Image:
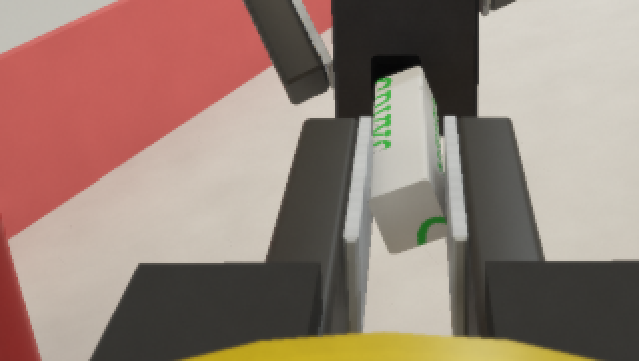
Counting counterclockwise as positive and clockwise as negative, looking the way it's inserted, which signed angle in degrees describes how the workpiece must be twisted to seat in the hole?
-20°
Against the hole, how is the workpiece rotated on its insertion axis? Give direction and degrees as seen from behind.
Anticlockwise 20°
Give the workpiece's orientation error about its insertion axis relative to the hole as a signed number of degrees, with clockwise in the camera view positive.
-20°
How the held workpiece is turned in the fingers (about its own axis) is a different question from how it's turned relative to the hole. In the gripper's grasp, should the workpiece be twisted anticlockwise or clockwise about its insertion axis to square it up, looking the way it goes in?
Clockwise
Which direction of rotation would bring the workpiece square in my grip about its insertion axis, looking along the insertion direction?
Clockwise
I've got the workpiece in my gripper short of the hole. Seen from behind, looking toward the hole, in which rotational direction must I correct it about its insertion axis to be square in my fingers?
Clockwise
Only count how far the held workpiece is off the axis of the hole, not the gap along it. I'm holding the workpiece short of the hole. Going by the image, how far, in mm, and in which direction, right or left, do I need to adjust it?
2.1 mm, left
